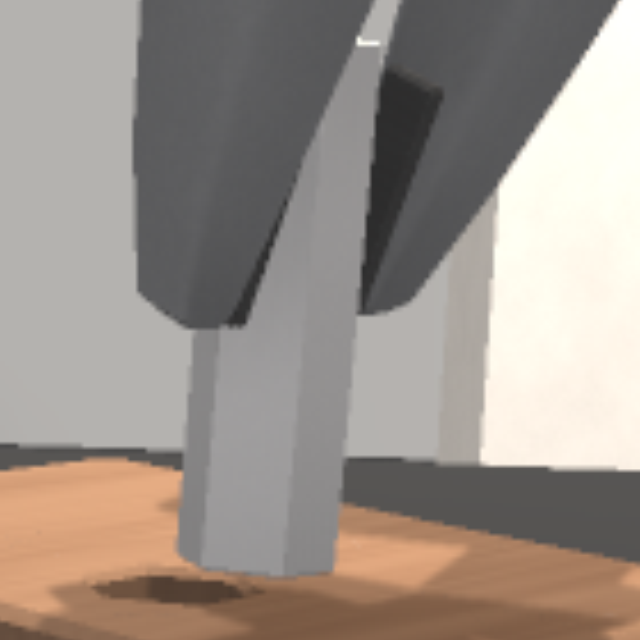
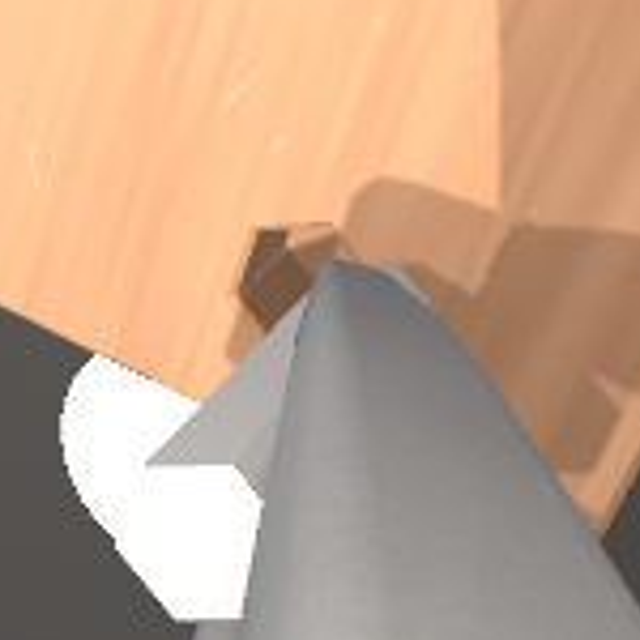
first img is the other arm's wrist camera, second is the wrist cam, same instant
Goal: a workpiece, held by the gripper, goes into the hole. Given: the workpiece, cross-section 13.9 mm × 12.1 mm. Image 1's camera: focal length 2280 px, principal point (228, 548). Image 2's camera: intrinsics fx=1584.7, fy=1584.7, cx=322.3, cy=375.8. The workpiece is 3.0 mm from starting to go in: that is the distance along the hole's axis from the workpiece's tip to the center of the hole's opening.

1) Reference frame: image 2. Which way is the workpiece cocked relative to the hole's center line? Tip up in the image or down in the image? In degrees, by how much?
Down, 3.3°
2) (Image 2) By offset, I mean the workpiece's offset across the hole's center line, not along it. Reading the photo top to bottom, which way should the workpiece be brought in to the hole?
Toward the top
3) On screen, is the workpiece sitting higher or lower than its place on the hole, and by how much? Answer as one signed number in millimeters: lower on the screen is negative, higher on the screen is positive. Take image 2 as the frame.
-1.1 mm
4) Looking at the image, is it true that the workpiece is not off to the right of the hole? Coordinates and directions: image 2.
No
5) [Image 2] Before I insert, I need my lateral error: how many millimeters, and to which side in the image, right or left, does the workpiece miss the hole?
8.2 mm, right
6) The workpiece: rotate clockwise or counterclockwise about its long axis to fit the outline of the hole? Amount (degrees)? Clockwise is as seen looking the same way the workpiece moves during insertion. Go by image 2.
Clockwise, 1.4°
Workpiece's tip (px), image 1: (254, 564)
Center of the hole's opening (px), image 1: (171, 584)
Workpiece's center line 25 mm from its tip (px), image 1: (279, 273)
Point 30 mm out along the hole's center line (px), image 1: (185, 242)
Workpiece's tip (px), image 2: (374, 327)
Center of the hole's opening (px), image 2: (303, 294)
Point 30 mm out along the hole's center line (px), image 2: (182, 433)
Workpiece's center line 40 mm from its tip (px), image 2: (224, 517)
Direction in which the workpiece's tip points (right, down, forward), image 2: [0.30, -0.37, 0.88]
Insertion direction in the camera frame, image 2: [0.32, -0.42, 0.85]
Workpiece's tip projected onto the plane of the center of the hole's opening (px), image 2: (383, 315)
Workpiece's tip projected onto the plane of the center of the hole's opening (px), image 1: (252, 598)
